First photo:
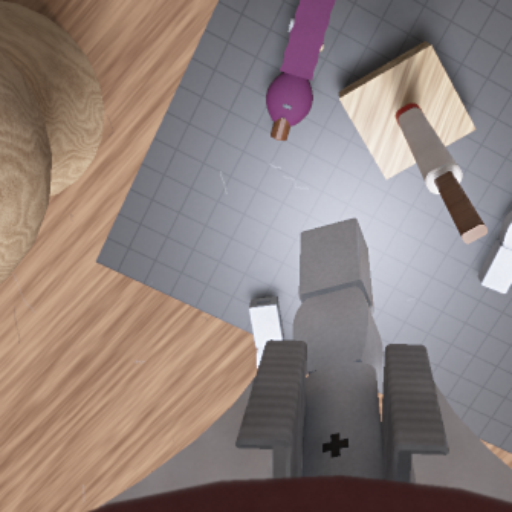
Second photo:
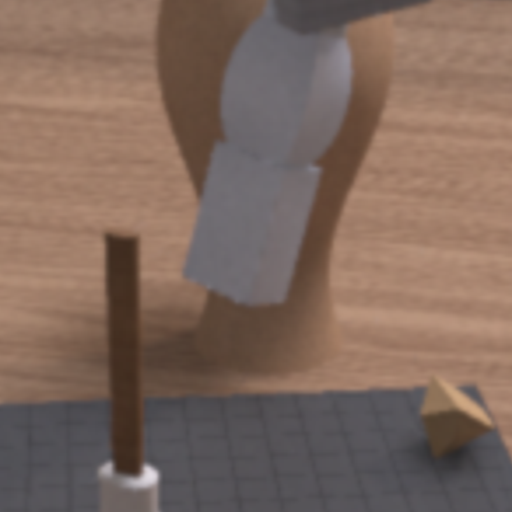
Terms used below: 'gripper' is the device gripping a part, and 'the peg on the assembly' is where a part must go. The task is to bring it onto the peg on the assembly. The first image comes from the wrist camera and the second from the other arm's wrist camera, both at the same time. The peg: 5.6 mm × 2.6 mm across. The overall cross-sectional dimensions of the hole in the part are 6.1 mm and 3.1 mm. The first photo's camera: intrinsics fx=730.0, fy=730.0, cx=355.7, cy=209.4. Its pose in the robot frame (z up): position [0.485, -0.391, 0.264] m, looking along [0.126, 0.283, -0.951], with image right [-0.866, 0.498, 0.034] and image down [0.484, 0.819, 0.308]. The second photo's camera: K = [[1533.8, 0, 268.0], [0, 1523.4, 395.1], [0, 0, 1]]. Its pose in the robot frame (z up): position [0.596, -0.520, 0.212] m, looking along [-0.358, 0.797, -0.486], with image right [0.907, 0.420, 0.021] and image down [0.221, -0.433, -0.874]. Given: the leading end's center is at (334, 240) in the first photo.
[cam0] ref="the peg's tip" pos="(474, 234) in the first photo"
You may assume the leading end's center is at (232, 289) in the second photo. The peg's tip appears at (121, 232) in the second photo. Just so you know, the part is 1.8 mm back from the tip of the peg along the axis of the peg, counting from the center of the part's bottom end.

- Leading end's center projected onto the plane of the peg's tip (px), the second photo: (232, 301)
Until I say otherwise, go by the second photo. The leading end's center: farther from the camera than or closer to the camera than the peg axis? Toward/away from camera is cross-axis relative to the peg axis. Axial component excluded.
Closer
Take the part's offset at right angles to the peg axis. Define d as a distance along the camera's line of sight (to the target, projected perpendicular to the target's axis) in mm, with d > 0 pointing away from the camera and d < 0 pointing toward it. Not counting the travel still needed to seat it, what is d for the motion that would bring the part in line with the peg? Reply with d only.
25.1
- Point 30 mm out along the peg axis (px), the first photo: (507, 292)
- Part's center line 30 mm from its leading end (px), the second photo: (289, 81)
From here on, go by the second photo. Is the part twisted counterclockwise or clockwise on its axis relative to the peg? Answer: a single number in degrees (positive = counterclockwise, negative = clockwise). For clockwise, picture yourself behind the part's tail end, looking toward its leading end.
-12.7
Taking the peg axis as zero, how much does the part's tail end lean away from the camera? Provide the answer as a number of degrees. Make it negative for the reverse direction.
10.3
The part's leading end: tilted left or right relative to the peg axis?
Left
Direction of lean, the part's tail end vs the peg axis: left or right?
Right
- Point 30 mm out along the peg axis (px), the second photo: (116, 41)
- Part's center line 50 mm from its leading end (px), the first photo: (342, 441)
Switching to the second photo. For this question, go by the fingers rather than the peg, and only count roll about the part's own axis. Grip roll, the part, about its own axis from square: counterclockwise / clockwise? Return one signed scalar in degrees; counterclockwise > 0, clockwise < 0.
18.4
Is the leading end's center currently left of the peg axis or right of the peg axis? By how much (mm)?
Right, 16.2 mm
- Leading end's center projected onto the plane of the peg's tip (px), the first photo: (334, 237)
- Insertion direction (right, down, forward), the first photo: [-0.03, -0.31, 0.95]
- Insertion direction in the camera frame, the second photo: [-0.02, 0.87, 0.49]
